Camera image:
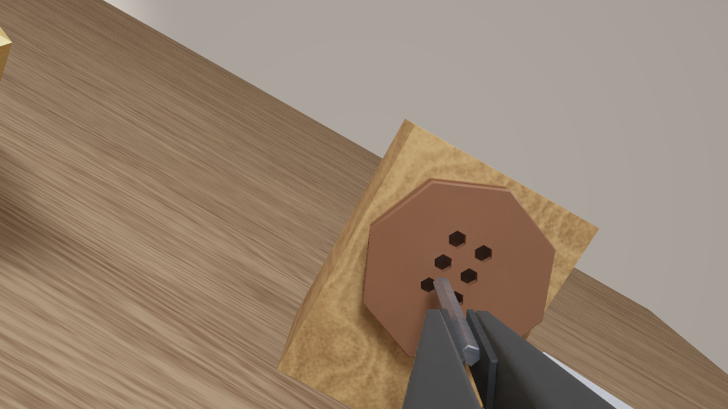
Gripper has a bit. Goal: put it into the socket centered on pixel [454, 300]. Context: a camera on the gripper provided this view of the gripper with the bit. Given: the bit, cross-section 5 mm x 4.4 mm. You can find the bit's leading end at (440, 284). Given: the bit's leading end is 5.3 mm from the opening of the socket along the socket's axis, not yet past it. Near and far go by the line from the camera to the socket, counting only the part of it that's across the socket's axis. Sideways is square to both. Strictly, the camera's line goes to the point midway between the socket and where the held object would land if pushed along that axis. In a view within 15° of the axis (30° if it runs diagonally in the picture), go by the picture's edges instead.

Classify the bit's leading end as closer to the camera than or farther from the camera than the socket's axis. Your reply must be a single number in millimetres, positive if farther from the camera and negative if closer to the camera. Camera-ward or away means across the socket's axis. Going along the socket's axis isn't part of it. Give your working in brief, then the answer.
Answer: Tip at (440, 284), socket at (454, 300)
Gap along the axis ≈ 5.3 mm
Pushed straight in, it lands at (438, 278)
Its miss has a component of 26.3 px closer to the camera
Scale that way ≈ 3.16 px/mm
Offset = 26.3 / 3.16 = 8.3 mm
=> -8.3
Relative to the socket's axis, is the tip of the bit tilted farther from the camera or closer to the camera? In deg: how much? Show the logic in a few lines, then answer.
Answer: If it were straight, the bit would be seen about 21° from end-on
It's seen about 21° from end-on
Its back end leans 21 - 21 = 0°
=> 0°
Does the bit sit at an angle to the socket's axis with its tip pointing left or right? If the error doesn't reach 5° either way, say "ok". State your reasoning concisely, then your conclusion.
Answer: Tip at (440, 284)
30 mm back along its center line: (458, 326)
If it were straight, that would be at (457, 326)
The difference has a component of 0.9 px right
At about 4.25 px/mm, that's 0.9 / 4.25 = 0.2 mm
Its back end leans asin(0.2 / 30) = 0° that way
=> ok
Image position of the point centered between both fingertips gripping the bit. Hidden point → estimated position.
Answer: (455, 330)
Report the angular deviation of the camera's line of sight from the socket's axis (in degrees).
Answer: 23°
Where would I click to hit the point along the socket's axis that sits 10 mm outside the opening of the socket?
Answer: (460, 312)
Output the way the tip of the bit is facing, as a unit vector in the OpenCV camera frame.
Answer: [0.00, -0.20, 0.98]
